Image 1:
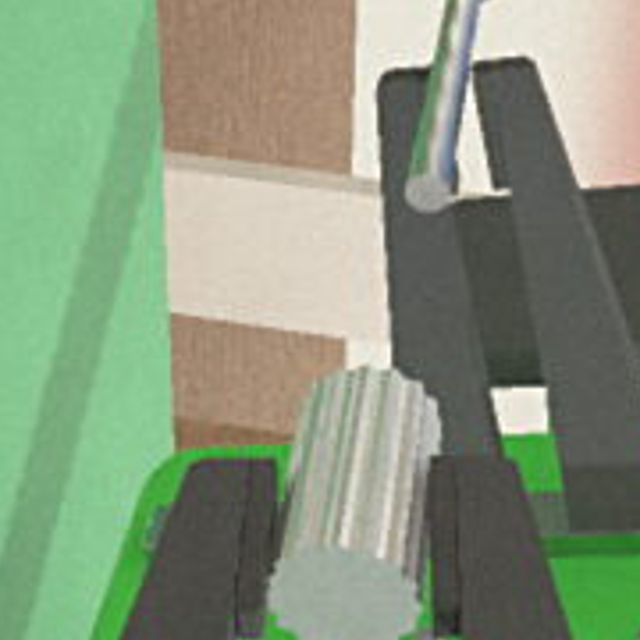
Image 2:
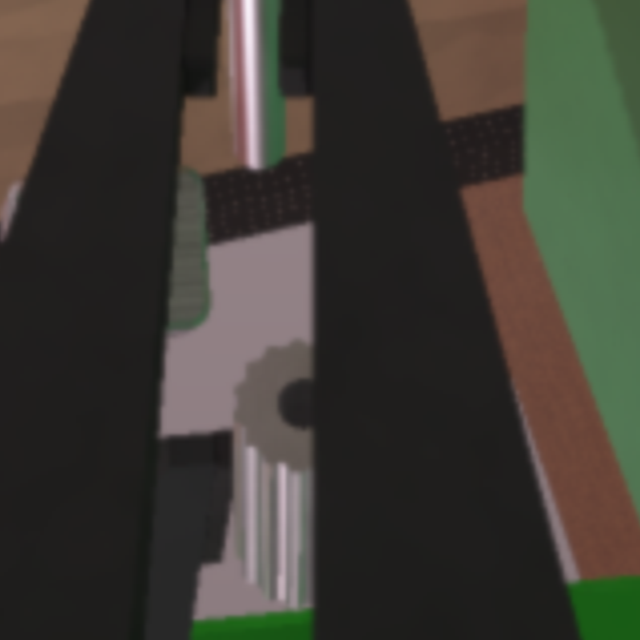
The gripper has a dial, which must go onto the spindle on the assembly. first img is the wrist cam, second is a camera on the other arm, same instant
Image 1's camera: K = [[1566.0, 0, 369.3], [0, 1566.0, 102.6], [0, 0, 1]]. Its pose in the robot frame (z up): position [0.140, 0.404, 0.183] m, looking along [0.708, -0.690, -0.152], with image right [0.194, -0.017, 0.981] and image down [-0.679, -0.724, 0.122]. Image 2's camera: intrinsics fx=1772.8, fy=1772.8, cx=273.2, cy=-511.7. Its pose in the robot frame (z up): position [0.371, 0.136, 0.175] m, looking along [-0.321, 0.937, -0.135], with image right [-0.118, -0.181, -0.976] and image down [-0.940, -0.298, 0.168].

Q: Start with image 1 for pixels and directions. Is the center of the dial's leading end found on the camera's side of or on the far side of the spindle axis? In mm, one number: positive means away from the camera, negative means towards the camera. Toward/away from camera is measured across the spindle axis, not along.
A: 8.7

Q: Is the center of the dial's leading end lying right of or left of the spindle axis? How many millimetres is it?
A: left, 1.3 mm

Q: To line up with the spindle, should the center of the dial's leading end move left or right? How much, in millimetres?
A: right, 1.3 mm

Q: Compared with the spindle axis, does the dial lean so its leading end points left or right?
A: left
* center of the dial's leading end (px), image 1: [371, 417]
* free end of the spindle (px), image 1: [427, 193]
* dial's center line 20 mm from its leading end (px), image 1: [346, 572]
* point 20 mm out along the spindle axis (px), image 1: [407, 298]
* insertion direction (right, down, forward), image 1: [0.13, -0.49, 0.86]
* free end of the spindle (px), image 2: [259, 145]
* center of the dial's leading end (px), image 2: [304, 403]
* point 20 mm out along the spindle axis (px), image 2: [262, 275]
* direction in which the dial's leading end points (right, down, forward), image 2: [0.00, -0.87, -0.49]
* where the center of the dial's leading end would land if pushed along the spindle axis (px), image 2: [303, 219]
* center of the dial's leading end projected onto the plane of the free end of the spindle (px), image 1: [404, 253]

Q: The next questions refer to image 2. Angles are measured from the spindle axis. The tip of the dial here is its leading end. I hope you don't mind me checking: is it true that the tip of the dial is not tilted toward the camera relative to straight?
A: Yes

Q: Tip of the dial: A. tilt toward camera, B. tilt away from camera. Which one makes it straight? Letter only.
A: A
